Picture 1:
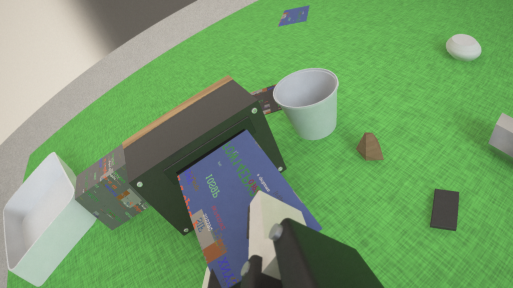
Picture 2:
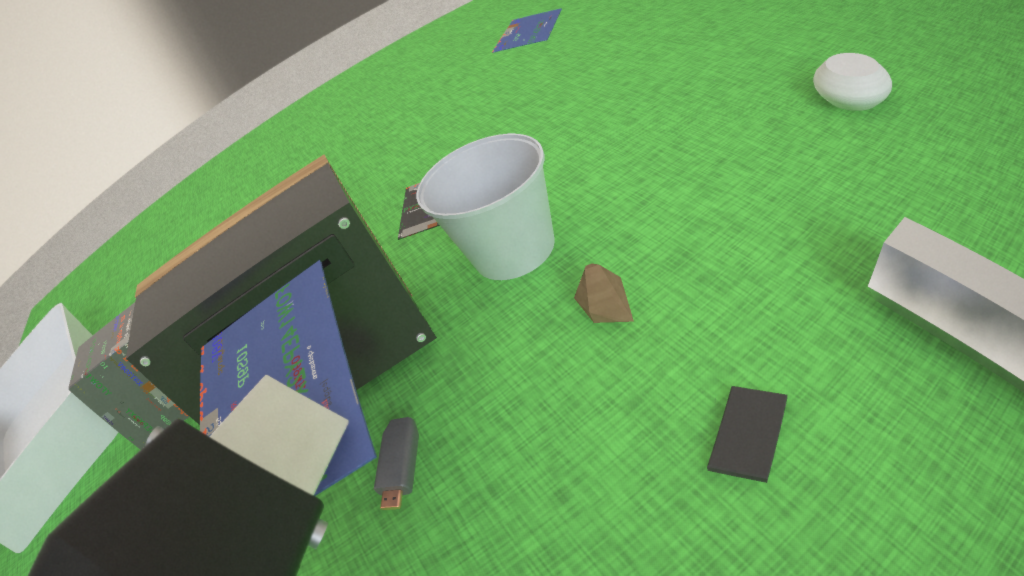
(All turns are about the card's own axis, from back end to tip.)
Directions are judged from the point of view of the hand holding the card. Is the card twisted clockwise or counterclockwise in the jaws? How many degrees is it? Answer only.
30° clockwise
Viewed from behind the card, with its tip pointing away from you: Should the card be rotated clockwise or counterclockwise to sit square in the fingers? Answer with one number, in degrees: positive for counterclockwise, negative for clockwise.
30
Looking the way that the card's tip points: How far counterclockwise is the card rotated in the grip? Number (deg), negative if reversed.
-30
